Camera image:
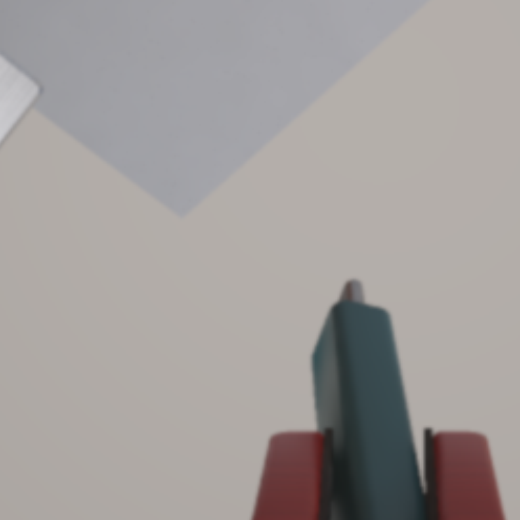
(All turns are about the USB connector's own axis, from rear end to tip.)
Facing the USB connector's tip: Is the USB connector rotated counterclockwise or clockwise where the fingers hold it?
Counterclockwise
